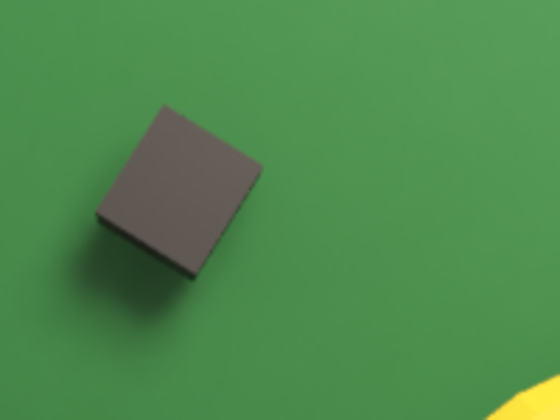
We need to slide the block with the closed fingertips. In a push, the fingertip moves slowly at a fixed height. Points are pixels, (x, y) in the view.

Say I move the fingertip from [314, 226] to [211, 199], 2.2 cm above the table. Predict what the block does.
It slides along with almost no turn.

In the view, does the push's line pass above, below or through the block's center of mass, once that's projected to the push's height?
Through it

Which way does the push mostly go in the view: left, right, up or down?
left
